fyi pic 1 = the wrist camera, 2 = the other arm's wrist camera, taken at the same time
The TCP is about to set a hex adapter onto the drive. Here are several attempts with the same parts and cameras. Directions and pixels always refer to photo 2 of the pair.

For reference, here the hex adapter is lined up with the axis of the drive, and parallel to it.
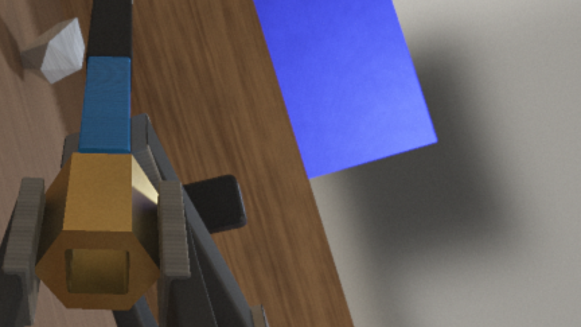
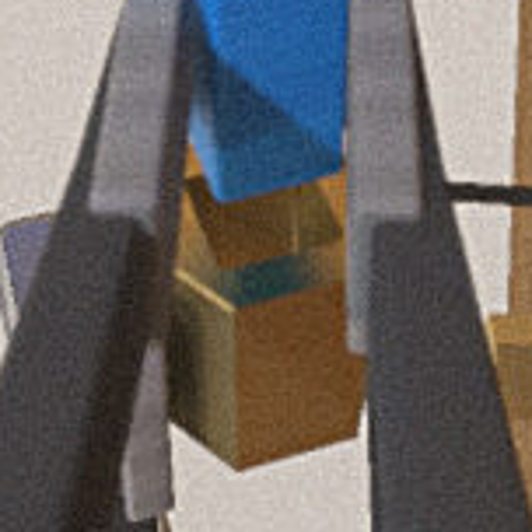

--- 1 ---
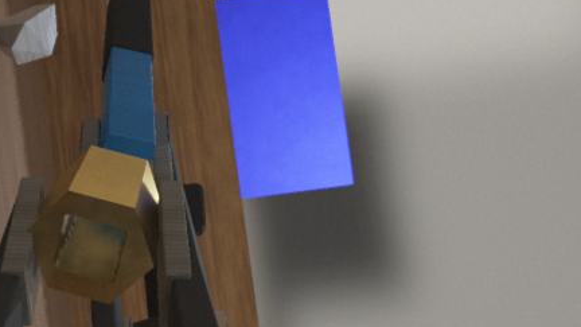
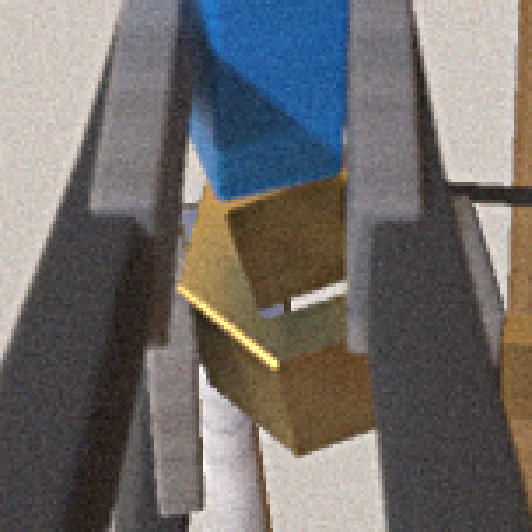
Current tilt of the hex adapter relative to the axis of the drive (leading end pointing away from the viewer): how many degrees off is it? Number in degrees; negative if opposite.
-15

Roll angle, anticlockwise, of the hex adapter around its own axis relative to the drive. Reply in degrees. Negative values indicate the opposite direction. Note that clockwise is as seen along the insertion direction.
1

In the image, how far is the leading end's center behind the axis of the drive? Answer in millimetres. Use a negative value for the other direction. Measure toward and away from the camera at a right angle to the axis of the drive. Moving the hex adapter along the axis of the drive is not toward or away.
-0.3

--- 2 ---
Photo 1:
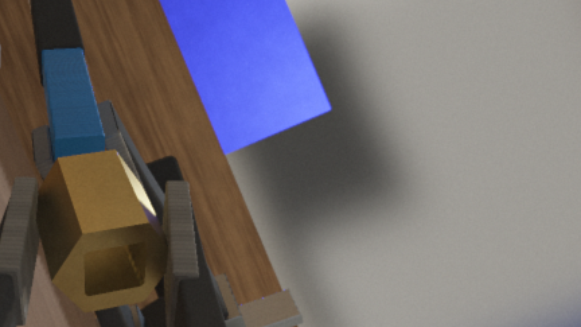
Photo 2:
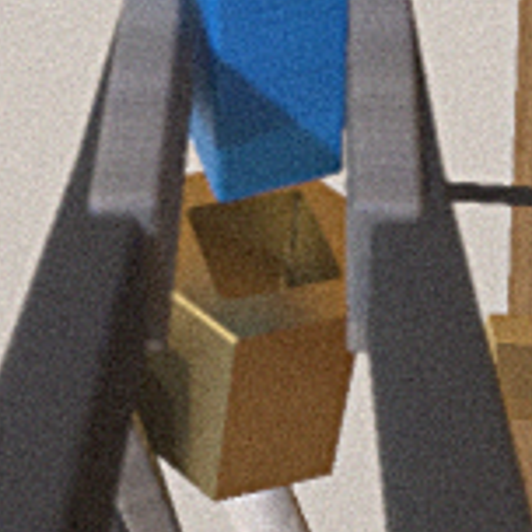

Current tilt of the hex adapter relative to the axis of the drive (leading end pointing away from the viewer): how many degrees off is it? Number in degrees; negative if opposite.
2

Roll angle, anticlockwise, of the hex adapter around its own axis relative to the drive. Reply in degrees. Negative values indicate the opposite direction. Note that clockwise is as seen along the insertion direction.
0

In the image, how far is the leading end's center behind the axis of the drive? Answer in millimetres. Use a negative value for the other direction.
0.1

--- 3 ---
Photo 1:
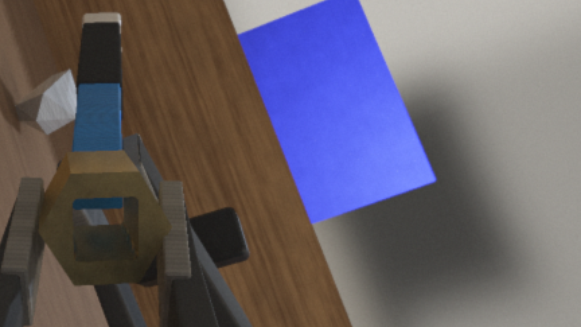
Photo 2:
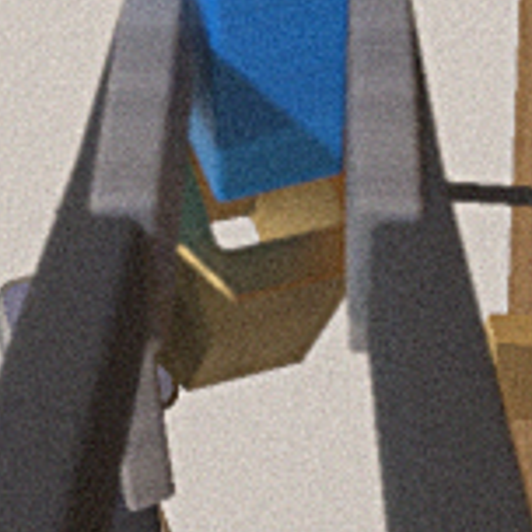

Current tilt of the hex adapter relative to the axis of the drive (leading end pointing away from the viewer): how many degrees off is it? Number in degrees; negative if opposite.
-18

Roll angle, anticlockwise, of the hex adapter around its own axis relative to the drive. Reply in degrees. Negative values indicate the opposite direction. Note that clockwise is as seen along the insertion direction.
-2

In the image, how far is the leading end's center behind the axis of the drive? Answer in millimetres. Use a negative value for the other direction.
0.1
